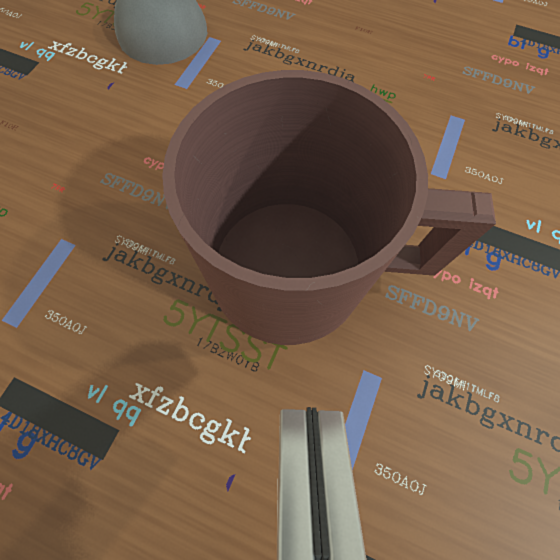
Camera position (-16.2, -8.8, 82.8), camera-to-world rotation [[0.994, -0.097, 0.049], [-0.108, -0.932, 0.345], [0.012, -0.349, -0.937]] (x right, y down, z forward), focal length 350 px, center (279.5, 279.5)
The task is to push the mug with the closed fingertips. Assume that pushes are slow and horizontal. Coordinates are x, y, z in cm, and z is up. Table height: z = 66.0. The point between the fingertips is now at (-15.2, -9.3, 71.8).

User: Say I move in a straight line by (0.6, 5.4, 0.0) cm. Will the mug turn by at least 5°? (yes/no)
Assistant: no
